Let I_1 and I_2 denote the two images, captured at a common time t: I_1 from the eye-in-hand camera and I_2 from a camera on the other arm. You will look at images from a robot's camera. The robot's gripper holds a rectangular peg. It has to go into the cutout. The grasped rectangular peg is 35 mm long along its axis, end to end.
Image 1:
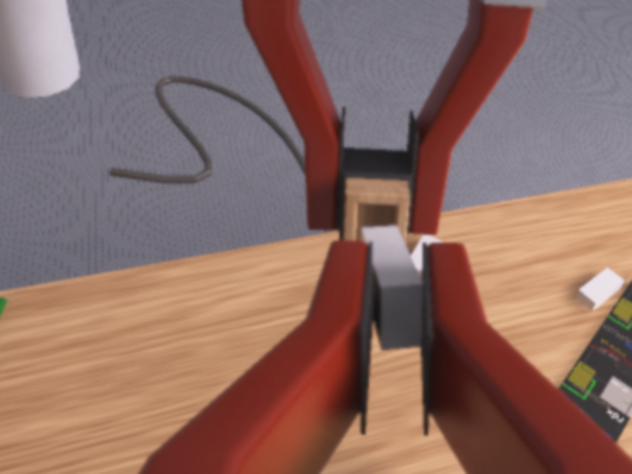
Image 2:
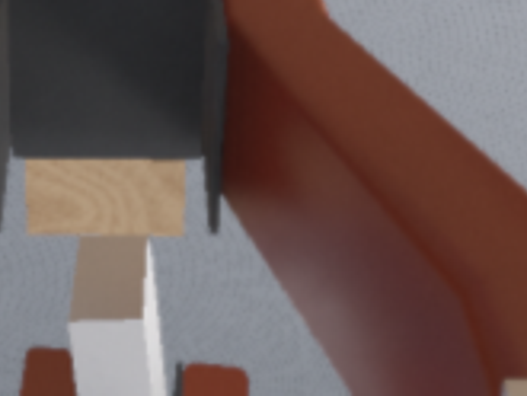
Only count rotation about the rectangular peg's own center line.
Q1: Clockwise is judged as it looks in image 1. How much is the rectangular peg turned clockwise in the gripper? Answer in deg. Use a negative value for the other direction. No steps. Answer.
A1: -1
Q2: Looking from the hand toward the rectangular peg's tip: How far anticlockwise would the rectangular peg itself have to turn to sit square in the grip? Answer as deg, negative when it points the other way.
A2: -1
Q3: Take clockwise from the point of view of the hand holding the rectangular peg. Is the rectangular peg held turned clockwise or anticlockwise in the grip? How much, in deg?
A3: Anticlockwise, 1 degree
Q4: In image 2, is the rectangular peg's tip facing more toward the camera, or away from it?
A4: Toward
